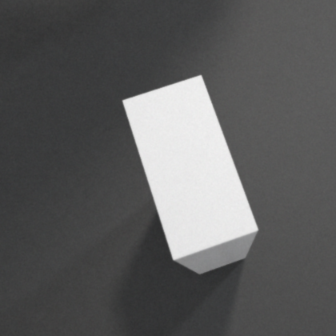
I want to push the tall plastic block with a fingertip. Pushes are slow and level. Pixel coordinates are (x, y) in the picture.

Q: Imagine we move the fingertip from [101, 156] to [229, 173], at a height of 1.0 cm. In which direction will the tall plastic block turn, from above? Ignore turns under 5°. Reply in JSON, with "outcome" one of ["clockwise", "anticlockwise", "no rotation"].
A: {"outcome": "clockwise"}
